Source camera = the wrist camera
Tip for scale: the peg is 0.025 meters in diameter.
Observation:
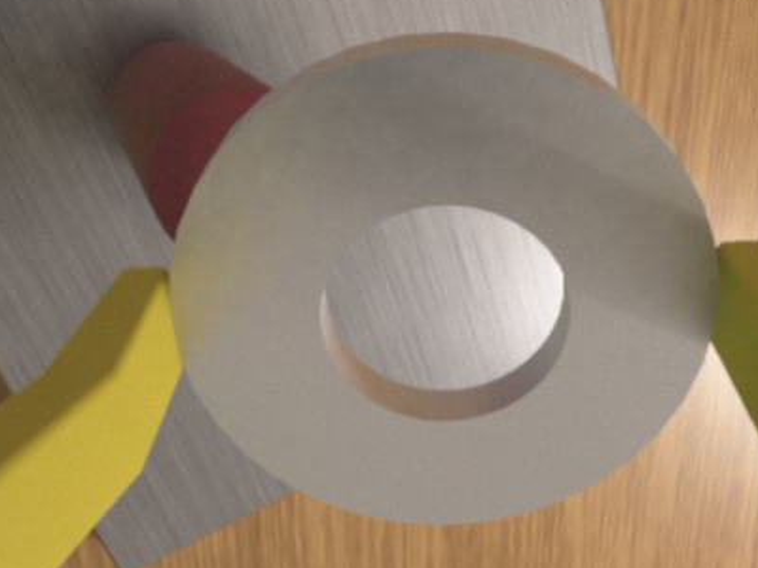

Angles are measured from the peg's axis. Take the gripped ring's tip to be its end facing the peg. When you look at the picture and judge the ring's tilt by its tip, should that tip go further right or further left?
The tip should go further left.
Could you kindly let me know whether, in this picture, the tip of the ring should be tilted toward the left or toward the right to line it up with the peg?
The tip should be tilted toward the left.
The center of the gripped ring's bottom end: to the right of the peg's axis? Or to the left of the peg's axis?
Right
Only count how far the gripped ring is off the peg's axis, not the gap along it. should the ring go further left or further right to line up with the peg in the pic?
further left
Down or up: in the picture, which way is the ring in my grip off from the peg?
down
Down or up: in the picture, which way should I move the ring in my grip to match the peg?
up
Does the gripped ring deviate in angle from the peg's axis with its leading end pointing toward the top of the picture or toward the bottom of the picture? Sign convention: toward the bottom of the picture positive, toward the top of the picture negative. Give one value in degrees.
-7.9
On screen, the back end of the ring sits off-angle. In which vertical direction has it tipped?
Down
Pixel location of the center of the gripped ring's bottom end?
[444, 292]
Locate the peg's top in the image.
[245, 181]
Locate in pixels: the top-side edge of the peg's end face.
[237, 87]
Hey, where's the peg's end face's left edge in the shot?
[149, 191]
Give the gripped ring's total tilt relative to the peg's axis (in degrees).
22.9
